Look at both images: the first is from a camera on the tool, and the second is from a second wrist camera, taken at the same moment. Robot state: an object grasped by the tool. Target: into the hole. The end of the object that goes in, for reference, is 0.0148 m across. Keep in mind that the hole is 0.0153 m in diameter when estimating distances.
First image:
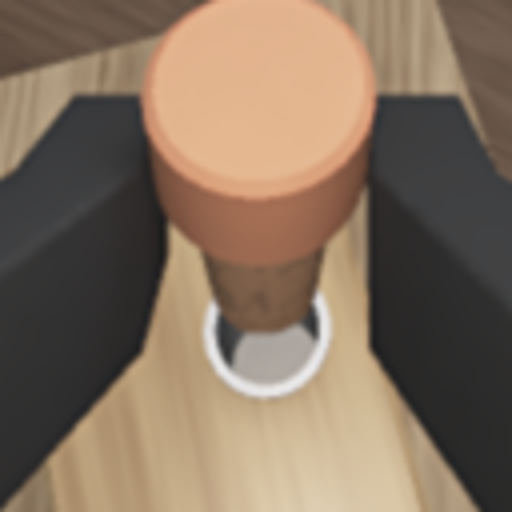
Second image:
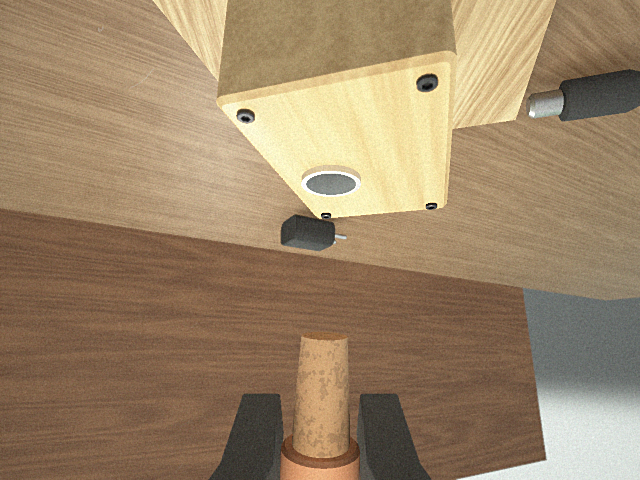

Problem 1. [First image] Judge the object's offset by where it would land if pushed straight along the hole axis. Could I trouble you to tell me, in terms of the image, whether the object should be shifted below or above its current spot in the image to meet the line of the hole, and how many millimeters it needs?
Above, 1 mm

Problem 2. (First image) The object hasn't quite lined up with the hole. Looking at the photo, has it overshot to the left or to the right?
It has overshot to the right.

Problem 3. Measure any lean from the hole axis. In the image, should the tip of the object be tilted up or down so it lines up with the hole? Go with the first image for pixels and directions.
up
